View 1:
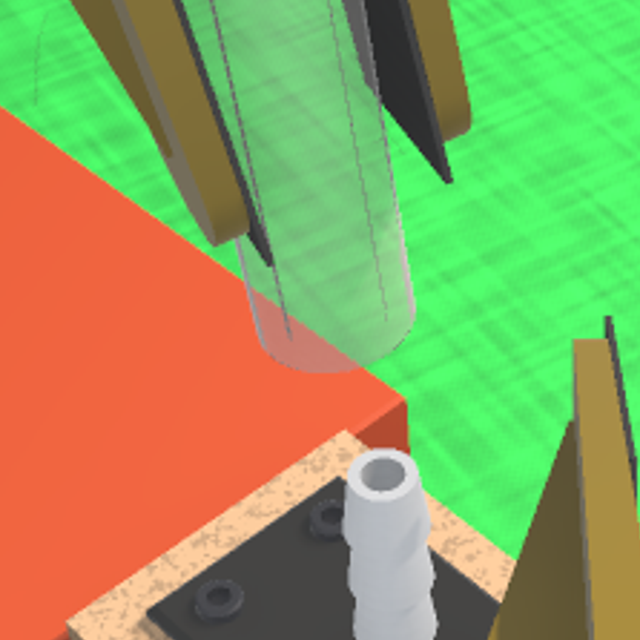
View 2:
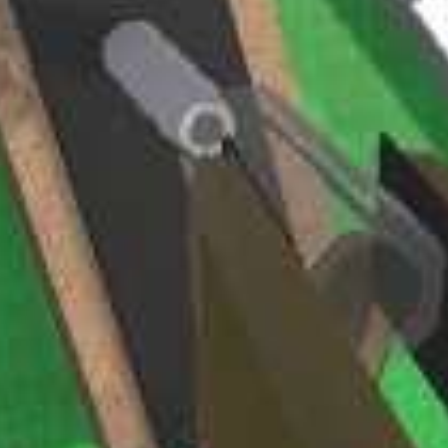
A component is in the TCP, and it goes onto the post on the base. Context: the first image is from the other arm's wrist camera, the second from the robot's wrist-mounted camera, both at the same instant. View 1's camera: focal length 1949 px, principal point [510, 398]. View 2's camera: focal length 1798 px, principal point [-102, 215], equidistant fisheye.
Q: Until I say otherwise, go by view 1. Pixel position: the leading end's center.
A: [336, 320]

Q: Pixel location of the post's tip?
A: [382, 474]

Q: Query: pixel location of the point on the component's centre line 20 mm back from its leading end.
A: [296, 125]

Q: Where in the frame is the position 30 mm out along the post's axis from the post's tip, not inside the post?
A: [361, 211]

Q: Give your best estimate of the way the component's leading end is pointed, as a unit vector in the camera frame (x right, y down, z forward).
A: [0.09, 0.71, 0.70]

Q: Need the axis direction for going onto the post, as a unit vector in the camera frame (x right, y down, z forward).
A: [0.01, 0.70, 0.72]

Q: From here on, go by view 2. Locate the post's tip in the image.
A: [207, 129]

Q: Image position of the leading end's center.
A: [244, 148]

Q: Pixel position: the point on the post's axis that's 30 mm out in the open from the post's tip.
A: [305, 234]

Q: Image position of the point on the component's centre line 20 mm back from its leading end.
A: [303, 213]

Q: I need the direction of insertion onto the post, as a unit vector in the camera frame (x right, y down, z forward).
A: [-0.15, -0.37, 0.92]

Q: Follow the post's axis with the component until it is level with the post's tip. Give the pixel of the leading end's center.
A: [195, 97]

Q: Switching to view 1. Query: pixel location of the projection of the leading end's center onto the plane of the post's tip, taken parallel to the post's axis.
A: [350, 452]

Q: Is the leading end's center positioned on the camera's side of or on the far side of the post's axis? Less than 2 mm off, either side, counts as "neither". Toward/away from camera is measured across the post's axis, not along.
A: Far side

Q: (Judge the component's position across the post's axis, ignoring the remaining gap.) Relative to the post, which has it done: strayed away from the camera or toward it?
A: away

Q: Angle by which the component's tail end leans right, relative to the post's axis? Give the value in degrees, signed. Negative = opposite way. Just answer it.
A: -5

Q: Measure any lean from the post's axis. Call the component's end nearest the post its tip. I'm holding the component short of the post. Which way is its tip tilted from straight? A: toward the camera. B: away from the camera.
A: A

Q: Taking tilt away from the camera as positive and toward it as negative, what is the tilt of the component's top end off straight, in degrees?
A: +2°

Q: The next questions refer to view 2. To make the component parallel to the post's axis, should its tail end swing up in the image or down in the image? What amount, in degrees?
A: 3 degrees down
